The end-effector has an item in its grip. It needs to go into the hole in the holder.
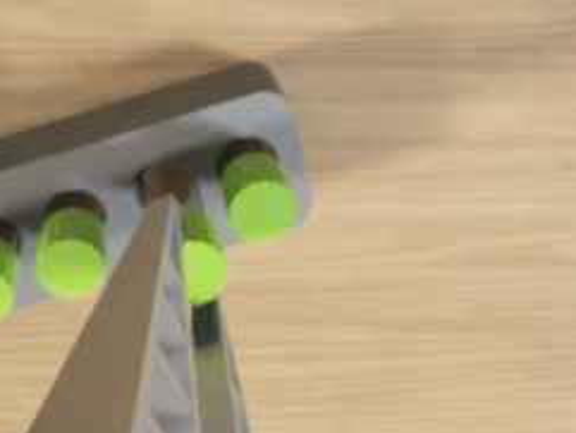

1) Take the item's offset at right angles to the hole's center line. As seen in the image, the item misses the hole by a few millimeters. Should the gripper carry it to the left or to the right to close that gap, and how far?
To the left, 3 mm
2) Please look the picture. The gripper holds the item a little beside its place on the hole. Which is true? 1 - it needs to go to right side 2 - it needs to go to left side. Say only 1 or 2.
2
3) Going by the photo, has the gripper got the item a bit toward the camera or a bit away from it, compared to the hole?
A bit toward the camera, 3 mm.
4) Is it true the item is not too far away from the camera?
Yes
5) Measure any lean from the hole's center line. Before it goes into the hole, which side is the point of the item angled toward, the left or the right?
It's angled toward the left.
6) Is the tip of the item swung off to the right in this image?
No.
